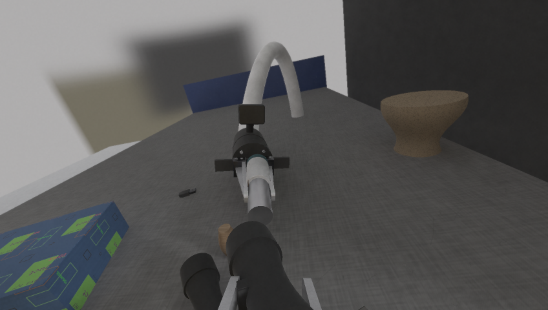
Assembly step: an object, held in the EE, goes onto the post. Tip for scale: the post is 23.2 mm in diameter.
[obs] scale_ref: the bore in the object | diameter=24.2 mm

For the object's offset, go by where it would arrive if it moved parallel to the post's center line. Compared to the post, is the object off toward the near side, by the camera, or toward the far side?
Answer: Toward the near side, 3.0 mm.
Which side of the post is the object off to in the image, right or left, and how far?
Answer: Left, 9.2 mm
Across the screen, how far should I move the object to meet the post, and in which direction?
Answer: 9.2 mm to the right
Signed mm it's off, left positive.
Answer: 9.2 mm
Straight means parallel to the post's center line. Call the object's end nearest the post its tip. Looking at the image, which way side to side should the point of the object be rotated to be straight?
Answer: Right
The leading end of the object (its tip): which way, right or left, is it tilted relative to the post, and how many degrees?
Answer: Left, 13°
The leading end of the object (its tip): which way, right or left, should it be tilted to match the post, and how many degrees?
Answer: Right, 13°
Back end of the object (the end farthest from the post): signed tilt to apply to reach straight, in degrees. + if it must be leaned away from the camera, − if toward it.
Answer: 15°
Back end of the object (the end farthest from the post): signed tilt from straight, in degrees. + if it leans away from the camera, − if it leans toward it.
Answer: -15°
